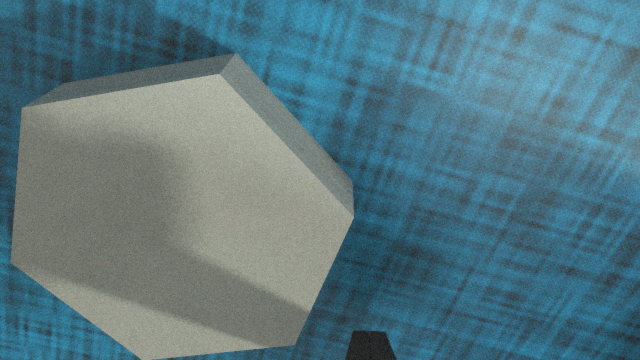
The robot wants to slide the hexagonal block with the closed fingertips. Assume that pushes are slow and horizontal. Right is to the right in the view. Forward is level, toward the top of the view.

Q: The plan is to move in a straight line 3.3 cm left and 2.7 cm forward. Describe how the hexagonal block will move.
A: It slides along with almost no turn.
